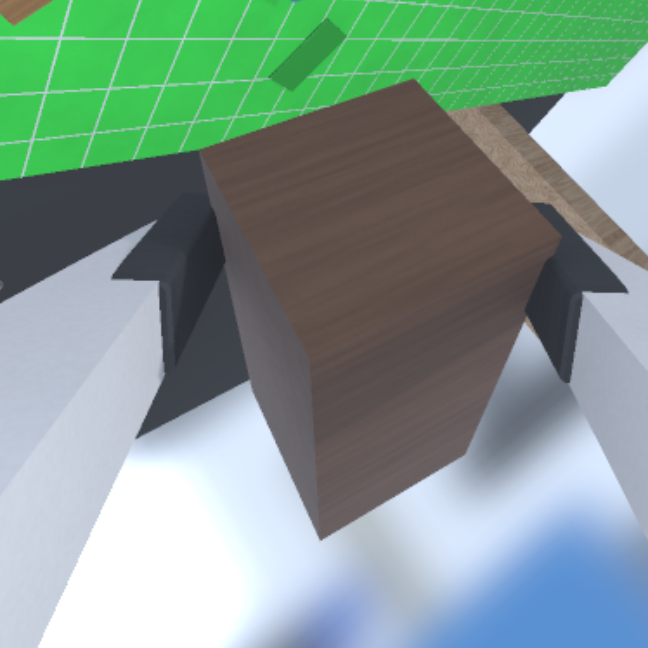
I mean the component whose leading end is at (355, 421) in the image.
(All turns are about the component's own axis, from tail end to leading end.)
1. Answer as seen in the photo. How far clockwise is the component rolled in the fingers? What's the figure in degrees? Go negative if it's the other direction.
-29

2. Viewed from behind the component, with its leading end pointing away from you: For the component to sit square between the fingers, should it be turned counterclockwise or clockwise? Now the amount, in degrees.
Clockwise, 29°

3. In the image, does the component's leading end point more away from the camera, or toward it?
Away
